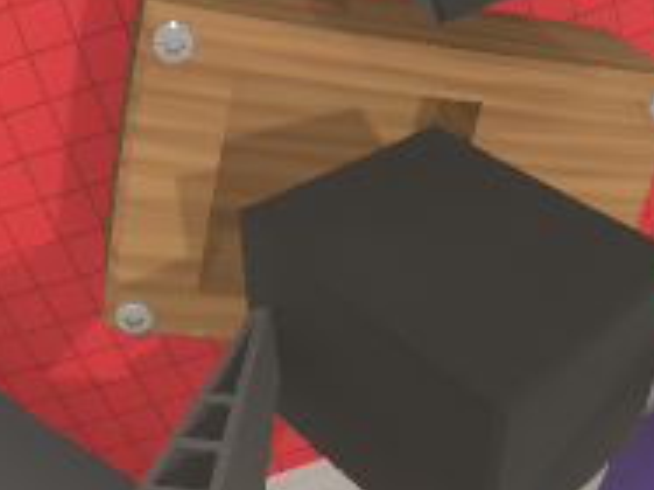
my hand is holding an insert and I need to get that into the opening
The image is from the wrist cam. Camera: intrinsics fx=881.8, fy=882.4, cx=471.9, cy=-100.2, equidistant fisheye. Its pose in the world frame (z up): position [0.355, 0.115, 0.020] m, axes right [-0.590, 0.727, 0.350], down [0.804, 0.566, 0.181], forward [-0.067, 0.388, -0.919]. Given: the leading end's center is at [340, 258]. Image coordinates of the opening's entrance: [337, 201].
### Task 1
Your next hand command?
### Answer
Tilt the insert's back end 23.8° left and 14.4° towards the camera, pivoting on its leading end. Roll it 14.7° clockwise, as seen from its back end. Move the insert 3.6 mm right and 3.4 mm towards the camera. Then guide it straight in.
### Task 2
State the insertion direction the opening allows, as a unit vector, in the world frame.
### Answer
[0.00, 0.00, -1.00]
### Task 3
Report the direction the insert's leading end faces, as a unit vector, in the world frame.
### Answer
[0.20, -0.42, -0.89]
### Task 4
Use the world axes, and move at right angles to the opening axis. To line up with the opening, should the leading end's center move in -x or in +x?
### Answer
-x
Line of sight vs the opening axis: 32.1°
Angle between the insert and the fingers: 46.6°
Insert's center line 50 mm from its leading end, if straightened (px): [434, 466]
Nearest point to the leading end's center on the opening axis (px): [353, 236]
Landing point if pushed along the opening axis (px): [325, 223]
